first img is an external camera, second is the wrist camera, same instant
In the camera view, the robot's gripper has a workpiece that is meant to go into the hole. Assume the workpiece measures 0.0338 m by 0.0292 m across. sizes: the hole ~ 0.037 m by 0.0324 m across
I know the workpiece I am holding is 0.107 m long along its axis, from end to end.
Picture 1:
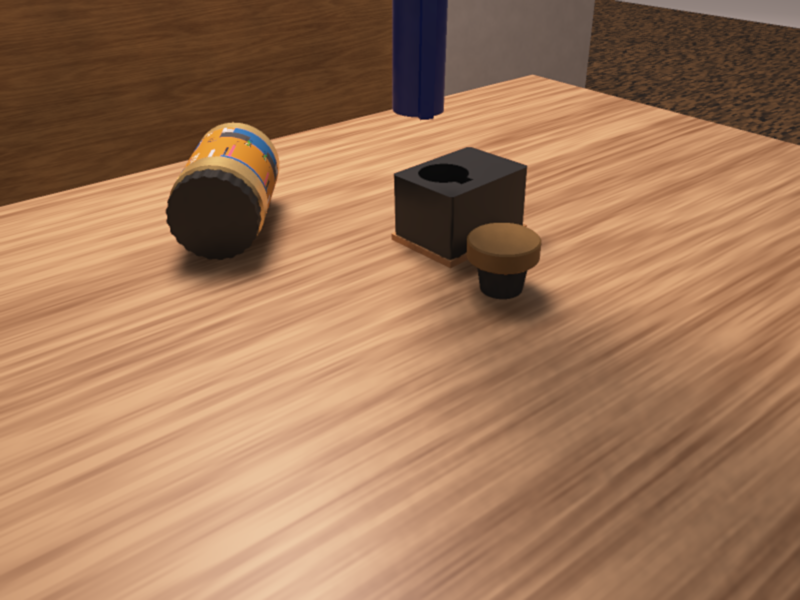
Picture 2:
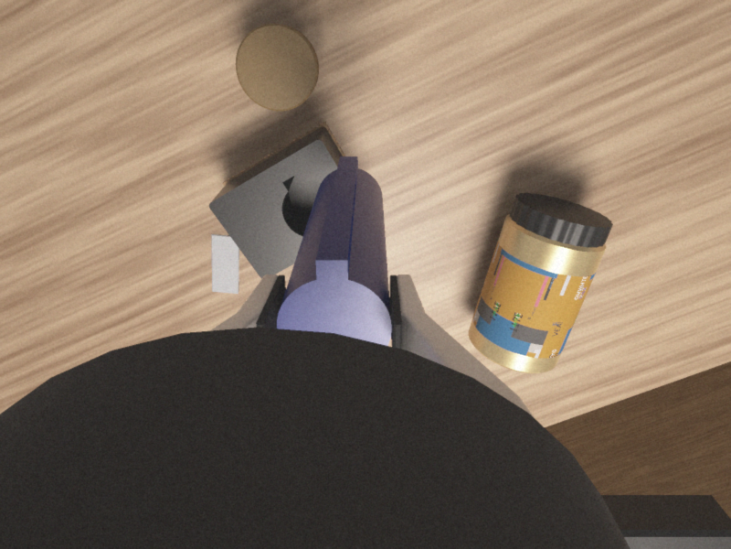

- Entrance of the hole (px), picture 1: (443, 172)
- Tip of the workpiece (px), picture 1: (418, 110)
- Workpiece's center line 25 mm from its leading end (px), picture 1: (419, 64)
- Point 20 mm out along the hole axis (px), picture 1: (443, 142)
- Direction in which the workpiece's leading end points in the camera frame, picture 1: [-0.01, 0.86, 0.51]
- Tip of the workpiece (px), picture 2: (349, 199)
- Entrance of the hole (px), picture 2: (311, 210)
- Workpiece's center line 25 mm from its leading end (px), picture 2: (347, 219)
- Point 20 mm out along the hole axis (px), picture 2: (309, 222)
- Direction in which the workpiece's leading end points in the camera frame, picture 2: [0.00, -0.43, 0.90]
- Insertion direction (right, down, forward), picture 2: [-0.04, -0.42, 0.91]
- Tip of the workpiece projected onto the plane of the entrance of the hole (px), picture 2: (350, 173)
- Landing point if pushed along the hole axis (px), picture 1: (418, 188)
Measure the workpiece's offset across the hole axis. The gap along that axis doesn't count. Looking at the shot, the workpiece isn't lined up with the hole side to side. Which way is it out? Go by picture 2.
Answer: Right
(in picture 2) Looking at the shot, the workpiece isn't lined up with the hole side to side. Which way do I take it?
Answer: Left
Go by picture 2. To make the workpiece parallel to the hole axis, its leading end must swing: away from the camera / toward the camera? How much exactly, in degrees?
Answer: 1° away
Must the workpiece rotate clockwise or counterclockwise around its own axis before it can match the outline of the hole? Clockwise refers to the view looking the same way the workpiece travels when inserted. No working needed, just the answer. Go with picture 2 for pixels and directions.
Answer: Counterclockwise
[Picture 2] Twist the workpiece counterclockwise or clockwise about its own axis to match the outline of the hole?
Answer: Counterclockwise
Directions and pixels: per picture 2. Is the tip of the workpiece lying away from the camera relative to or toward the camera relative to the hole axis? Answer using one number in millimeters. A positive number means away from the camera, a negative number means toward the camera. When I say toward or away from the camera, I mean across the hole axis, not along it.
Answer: -23.6
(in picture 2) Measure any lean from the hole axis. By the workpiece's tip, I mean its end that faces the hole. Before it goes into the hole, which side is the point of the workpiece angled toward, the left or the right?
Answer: It's angled toward the right.
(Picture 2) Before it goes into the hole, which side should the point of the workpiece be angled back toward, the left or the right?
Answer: It should be angled back toward the left.
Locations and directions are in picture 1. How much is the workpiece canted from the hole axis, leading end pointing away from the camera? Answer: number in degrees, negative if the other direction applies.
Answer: -1
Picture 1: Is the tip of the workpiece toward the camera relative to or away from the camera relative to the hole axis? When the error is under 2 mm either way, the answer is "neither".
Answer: Toward
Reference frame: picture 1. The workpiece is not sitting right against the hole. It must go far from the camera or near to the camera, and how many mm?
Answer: Far from the camera, by 25.1 mm.
